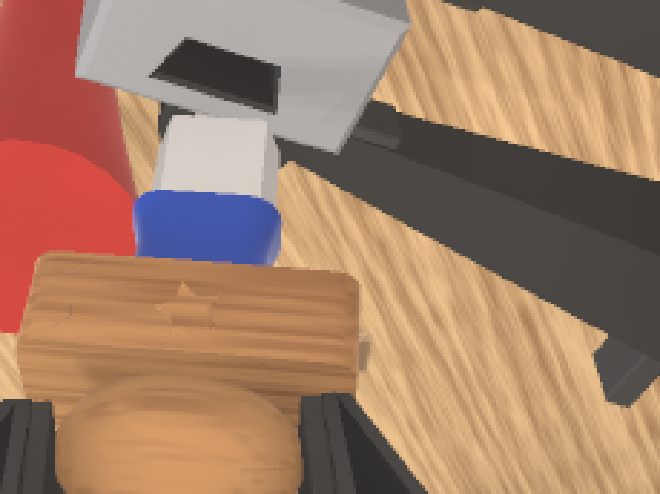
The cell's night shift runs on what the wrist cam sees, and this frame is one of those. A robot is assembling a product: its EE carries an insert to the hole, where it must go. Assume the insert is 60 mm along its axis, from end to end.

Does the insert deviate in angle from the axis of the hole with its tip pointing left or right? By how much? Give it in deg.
Right, 6°
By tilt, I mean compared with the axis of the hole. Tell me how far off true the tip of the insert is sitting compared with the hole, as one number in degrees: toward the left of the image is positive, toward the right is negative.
-6°
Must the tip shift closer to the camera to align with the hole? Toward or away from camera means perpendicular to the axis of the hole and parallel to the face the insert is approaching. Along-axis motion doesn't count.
Yes
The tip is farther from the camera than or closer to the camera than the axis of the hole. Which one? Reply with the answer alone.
Farther
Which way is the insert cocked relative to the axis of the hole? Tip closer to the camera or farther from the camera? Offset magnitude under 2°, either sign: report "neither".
Closer
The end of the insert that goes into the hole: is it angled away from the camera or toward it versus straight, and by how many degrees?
Toward the camera, 8°
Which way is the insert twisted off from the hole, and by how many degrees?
Counterclockwise, 21°
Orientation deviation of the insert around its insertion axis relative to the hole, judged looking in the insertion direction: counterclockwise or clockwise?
counterclockwise
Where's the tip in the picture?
[220, 131]
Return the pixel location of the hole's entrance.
[223, 74]
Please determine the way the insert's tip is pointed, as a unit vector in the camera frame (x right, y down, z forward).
[0.12, -0.75, 0.65]
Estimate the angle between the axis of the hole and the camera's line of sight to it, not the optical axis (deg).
34°
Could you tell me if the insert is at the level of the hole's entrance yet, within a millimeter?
No
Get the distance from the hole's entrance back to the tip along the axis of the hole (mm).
11.9 mm
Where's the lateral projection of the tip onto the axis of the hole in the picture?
[224, 122]
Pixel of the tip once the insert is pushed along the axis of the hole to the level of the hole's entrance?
[219, 83]
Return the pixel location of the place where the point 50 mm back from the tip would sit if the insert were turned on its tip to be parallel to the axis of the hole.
[225, 406]
